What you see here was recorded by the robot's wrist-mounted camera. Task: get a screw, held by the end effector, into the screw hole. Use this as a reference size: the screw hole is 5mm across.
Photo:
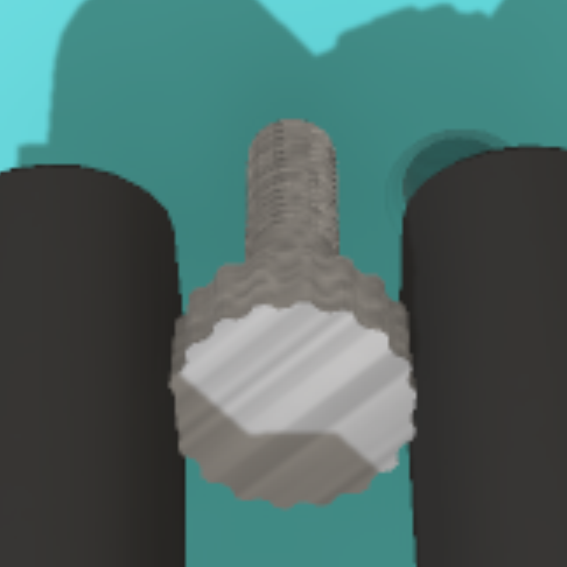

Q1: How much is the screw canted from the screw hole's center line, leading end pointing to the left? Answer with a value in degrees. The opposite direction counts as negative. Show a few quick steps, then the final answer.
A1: Leading end at (291, 155)
10 mm back along its center line: (292, 275)
If it were straight, that would be at (296, 267)
The difference has a component of 5.1 px to the left
At about 24.32 px/mm, that's 5.1 / 24.32 = 0.2 mm
Its rear end leans asin(0.2 / 10) = 1° that way, so its leading end points to the right
So: -1

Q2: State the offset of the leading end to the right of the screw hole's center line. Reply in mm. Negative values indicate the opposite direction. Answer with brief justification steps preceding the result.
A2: Leading end at (291, 155), screw hole at (458, 195)
Gap along the axis ≈ 0.2 mm
Pushed straight in, it lands at (291, 153)
Its miss has a component of 161.6 px to the left
Scale that way ≈ 22.39 px/mm
Offset = 161.6 / 22.39 = 7.2 mm
So: -7.2

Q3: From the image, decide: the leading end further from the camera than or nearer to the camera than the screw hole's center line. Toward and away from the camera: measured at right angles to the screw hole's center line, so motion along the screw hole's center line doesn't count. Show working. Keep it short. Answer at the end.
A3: Leading end at (291, 155), screw hole at (458, 195)
Gap along the axis ≈ 0.2 mm
Pushed straight in, it lands at (291, 153)
Its miss has a component of 59.1 px nearer to the camera
Scale that way ≈ 19.79 px/mm
Offset = 59.1 / 19.79 = 3.0 mm
So: nearer

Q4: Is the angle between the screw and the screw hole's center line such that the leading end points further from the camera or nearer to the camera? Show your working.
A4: If it were straight, the screw would be seen about 27° from end-on
It's seen about 29° from end-on
Its rear end leans 29 - 27 = 2° further from the camera, so its leading end points nearer to the camera
So: nearer

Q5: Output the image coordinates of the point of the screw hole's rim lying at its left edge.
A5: (403, 200)

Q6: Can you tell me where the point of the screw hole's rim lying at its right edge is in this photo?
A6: (513, 189)

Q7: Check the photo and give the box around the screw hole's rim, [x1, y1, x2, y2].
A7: [403, 146, 513, 243]

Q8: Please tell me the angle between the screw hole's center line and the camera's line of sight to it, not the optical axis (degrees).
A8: 28

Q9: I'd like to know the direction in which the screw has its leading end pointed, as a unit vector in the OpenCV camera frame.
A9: [0.02, -0.54, 0.84]
